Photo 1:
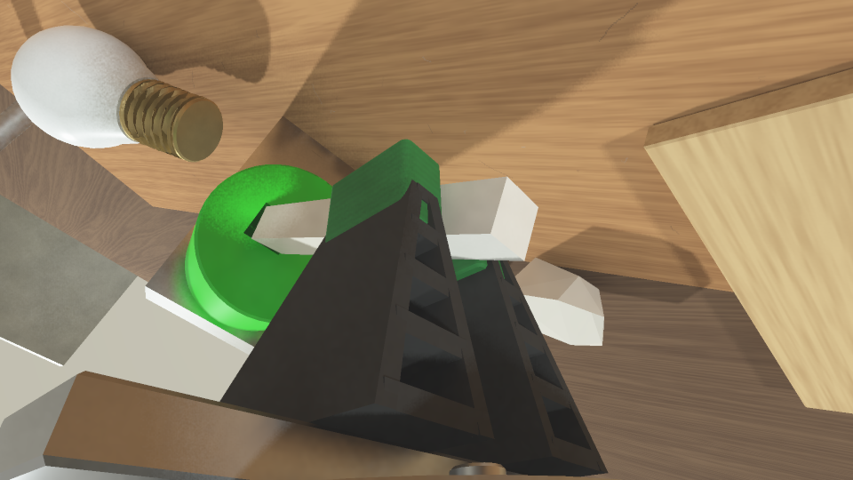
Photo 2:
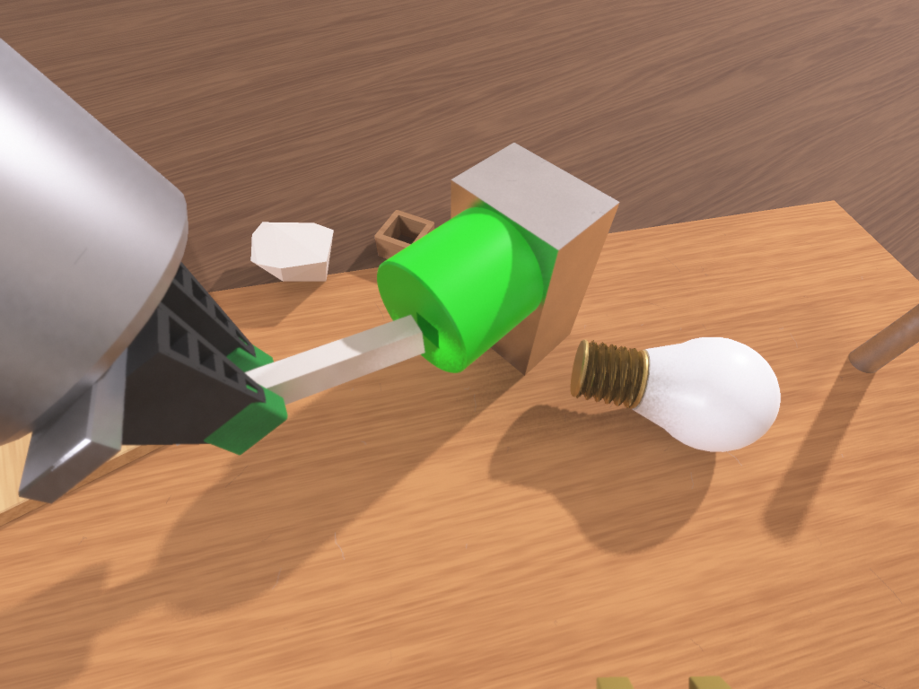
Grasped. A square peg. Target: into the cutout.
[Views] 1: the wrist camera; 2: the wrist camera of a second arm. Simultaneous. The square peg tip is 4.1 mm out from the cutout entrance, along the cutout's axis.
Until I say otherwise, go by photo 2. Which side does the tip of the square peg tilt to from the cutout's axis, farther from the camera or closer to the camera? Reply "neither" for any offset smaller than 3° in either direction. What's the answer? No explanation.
closer

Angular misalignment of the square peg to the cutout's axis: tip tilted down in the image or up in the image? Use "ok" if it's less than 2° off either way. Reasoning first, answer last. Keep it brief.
Tip at [417, 333]
50 mm back along its center line: [273, 385]
If it were straight, that would be at [295, 425]
The difference has a component of 46.3 px up in the image
At about 3.21 px/mm, that's 46.3 / 3.21 = 14.4 mm
Its back end leans asin(14.4 / 50) = 17° that way, so its tip points down in the image
=> down

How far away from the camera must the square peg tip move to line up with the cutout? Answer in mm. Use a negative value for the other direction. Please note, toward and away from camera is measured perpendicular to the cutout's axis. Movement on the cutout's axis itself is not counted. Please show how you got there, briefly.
Photo 2: tip at [417, 333], cutout at [427, 330]
Photo 1: tip at [274, 230], cutout at [272, 228]
Let g be the gap along the axis, d the offset away from photo 2's camera, and s the offset downward in photo 2
s ≈ -1.3 mm
In photo 2 it looks 3.5 mm out along the axis: 0.93 g + 0.37 d = 3.5
In photo 1 it looks -0.1 mm out along the axis: 0.32 g + 0.87 d + 0.37 s = -0.1
Solving: g = 4.2 mm, d = -1.1 mm
=> 1.1

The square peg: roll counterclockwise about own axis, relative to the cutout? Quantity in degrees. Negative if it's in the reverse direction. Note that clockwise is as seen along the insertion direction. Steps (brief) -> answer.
Across its tip, its midline runs from [416, 323] to [419, 343]
Matched to the cutout, that would run from [417, 325] to [418, 341]
So it's rolled about 11° counterclockwise
=> 11
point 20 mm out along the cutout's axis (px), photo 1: [289, 209]
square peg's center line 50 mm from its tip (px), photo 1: [388, 225]
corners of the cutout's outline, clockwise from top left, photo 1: [266, 202], [299, 224], [278, 255], [243, 232]
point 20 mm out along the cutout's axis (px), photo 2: [384, 363]
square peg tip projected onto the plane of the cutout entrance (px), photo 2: [426, 327]
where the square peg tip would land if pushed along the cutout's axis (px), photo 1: [271, 233]

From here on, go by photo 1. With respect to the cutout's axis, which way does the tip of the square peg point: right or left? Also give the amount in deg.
left, 16°

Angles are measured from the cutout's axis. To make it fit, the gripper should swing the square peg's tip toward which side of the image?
Right

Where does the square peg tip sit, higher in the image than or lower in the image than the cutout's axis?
lower
